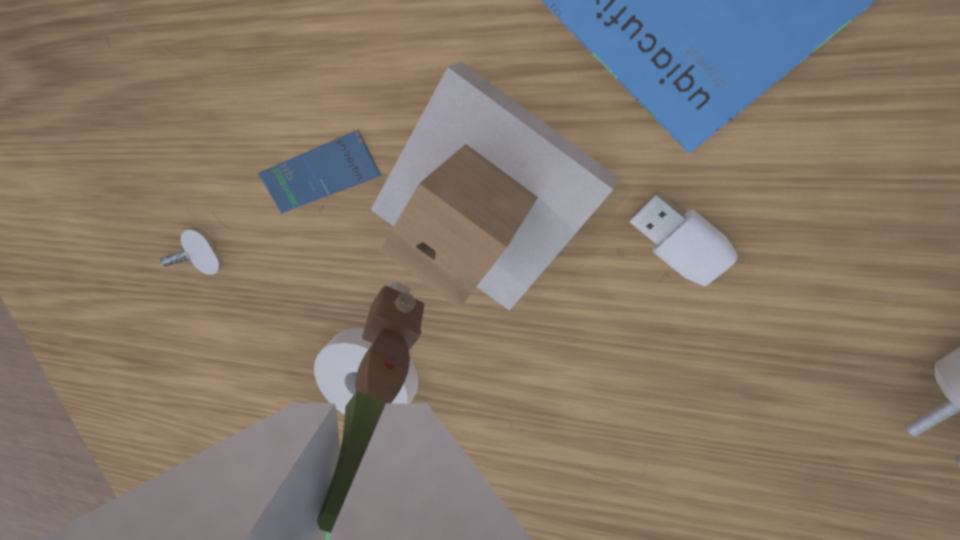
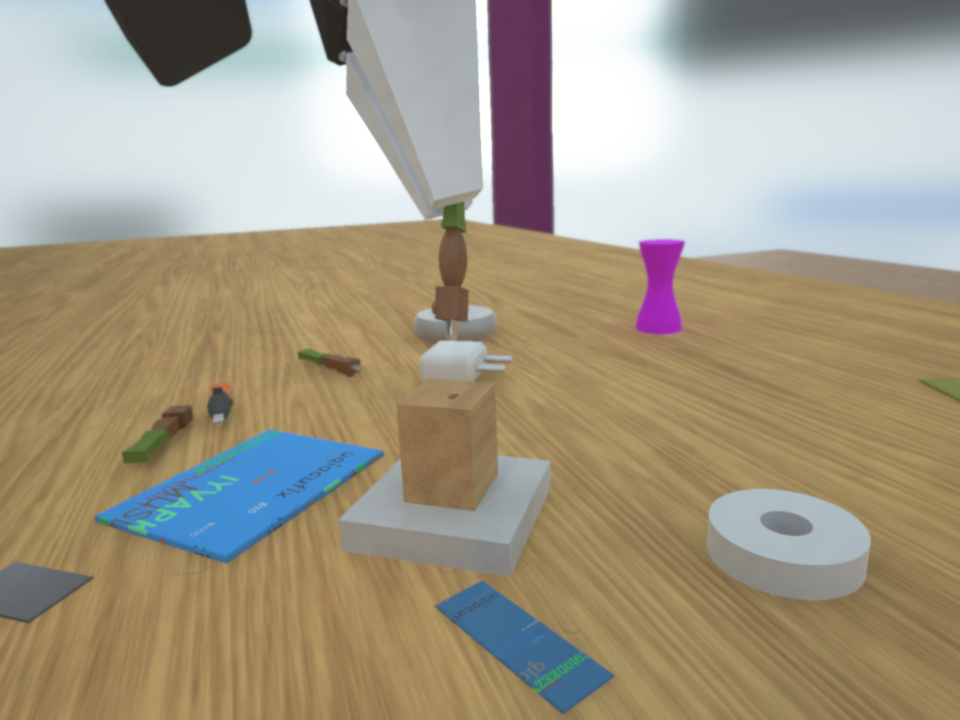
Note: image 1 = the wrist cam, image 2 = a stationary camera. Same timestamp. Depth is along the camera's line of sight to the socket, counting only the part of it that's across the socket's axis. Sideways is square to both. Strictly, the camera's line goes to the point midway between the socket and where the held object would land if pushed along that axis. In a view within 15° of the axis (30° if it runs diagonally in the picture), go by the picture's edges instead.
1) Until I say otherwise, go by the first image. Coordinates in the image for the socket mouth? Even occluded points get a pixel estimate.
(427, 250)
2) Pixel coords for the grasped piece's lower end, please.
(401, 287)
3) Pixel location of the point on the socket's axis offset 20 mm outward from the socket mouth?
(395, 286)
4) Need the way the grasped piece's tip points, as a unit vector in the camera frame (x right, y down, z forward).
[0.03, -0.61, 0.79]
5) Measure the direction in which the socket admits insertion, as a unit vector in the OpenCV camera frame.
[0.31, -0.47, 0.82]
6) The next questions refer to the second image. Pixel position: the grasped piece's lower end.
(451, 340)
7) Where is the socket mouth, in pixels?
(453, 396)
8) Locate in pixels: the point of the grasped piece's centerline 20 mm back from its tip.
(452, 280)
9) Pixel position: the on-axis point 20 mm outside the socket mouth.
(450, 339)
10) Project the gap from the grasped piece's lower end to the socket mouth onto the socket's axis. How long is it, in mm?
19 mm
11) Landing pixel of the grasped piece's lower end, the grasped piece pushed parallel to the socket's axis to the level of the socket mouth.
(453, 394)
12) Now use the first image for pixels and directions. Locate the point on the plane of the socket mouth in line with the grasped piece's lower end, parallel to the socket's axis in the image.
(431, 252)
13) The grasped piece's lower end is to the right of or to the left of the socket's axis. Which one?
Right
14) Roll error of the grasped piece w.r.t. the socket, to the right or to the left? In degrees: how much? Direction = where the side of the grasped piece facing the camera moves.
Right, 0.9°
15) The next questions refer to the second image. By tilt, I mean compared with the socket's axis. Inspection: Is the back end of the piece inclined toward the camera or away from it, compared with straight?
The back end is inclined 17.5° away from the camera.
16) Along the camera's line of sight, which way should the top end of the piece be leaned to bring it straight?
Toward the camera
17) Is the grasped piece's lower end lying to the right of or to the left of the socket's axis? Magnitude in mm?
0 mm
